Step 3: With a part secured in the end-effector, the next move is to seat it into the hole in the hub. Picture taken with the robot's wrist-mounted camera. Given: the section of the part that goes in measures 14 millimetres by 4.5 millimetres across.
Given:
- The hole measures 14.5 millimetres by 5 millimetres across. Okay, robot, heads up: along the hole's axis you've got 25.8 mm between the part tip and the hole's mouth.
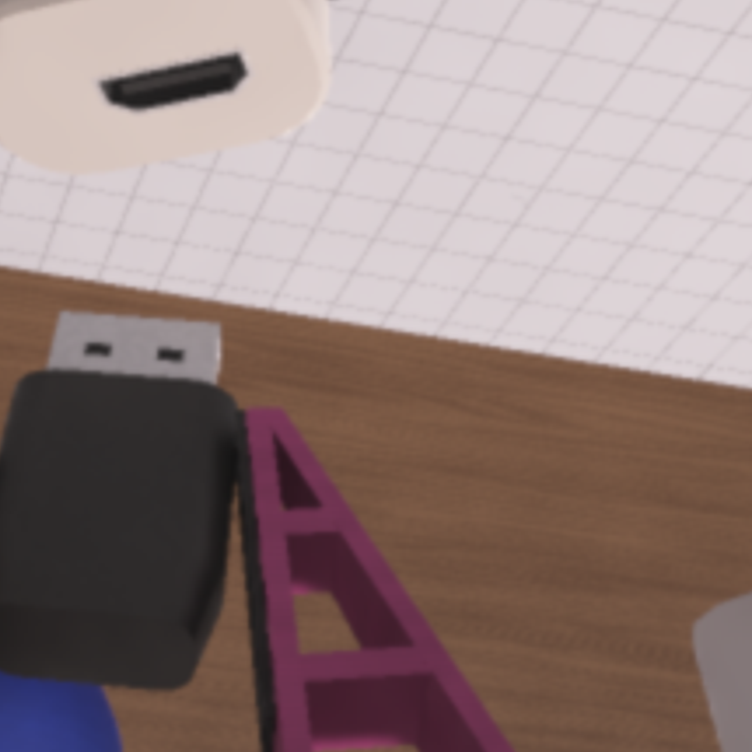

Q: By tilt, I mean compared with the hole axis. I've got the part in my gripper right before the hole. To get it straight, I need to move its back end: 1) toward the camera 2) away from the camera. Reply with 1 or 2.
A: 2
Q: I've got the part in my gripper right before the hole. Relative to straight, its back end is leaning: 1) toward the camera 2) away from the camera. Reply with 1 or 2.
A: 1
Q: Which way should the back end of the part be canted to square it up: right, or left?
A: It should be canted right.
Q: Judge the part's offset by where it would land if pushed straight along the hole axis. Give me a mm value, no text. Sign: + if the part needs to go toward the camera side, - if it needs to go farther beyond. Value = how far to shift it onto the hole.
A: 5
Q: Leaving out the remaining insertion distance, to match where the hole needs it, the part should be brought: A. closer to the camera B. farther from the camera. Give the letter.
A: A
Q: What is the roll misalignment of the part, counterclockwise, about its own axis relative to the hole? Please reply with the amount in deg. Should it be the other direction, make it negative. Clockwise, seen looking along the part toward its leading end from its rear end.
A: -18
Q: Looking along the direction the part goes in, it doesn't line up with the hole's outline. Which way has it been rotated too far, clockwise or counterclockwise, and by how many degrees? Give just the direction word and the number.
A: clockwise 18
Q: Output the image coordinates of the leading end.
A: (141, 334)
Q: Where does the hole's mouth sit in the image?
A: (175, 84)
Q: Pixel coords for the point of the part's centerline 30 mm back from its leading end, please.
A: (86, 645)
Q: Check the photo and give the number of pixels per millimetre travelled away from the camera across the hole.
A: 7.1
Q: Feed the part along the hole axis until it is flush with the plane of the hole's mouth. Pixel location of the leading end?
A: (156, 116)
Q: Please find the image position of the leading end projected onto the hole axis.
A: (162, 301)
